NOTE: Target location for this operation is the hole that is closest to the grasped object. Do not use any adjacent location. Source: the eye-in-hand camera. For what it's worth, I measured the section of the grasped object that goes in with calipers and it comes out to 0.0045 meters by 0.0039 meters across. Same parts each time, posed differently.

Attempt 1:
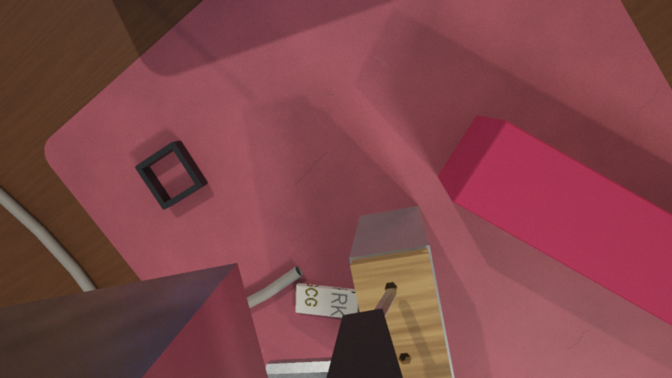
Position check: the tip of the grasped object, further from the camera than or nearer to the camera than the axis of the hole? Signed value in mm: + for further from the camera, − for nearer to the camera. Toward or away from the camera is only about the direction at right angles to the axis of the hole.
-1.9
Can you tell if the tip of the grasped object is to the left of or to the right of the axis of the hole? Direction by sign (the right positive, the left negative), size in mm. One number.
0.2
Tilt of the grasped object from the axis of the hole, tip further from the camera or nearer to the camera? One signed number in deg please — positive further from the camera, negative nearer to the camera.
4.5
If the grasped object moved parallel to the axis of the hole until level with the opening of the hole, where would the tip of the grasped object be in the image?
(391, 283)
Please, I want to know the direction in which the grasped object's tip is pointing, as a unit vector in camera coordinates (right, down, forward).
[0.30, -0.03, 0.95]
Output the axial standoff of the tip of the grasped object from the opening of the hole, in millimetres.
10.3 mm

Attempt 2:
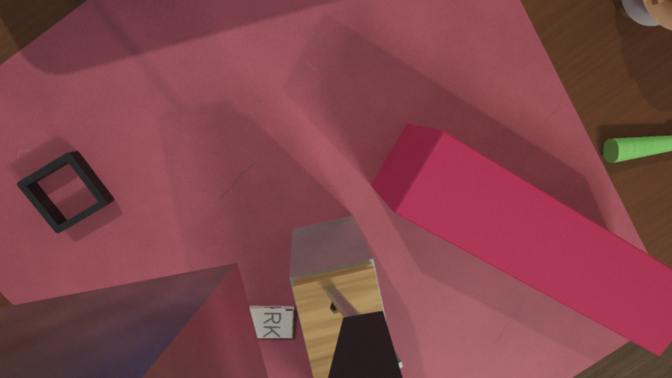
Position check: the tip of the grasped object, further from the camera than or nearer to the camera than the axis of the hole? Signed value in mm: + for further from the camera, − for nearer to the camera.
-6.4
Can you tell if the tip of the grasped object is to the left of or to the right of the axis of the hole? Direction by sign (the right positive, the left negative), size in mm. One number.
-0.7
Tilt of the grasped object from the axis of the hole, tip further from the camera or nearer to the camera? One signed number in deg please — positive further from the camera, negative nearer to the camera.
3.7
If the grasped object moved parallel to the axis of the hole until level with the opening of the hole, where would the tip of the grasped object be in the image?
(331, 291)
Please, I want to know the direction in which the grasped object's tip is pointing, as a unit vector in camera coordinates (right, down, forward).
[-0.23, -0.02, 0.97]
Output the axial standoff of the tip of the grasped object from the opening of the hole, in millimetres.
0.5 mm

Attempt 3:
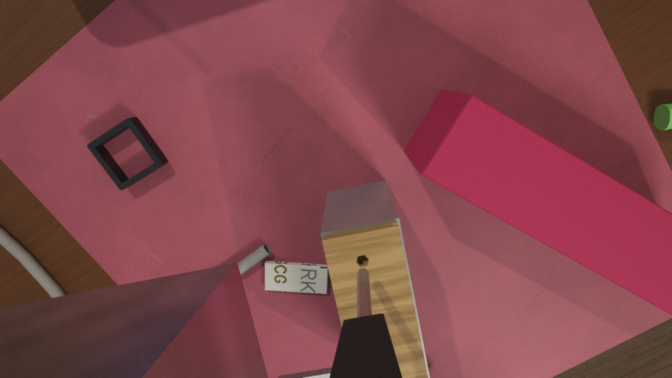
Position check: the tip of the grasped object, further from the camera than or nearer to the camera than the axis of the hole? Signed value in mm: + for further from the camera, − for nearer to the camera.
0.0
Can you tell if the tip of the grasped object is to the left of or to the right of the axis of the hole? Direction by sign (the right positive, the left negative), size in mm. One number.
0.0
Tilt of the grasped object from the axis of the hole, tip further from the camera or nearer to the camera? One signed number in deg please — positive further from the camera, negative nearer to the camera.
0.0
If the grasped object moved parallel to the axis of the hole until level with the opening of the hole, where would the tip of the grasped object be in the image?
(362, 261)
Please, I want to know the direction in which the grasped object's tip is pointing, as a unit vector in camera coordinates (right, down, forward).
[0.05, -0.18, 0.98]
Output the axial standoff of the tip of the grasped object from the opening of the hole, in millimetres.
12.4 mm

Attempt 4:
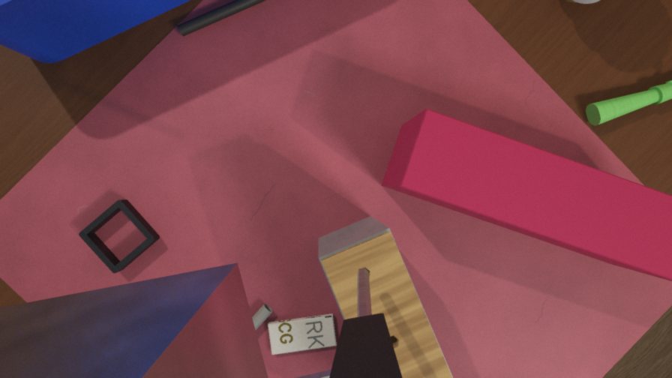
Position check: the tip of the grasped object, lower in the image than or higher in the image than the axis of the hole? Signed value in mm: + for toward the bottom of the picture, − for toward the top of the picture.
-2.5
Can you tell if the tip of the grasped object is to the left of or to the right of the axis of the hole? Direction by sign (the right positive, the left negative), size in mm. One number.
-1.6
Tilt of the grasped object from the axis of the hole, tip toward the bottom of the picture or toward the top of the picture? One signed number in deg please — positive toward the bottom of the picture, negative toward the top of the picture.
-14.8
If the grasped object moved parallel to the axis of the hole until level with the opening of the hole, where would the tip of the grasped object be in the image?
(360, 267)
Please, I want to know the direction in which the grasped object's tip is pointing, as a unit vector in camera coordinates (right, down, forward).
[0.05, -0.18, 0.98]
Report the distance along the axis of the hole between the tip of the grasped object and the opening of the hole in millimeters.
Hard to tell from nearly end-on: about 12 to 30 mm. A side view would settle it.
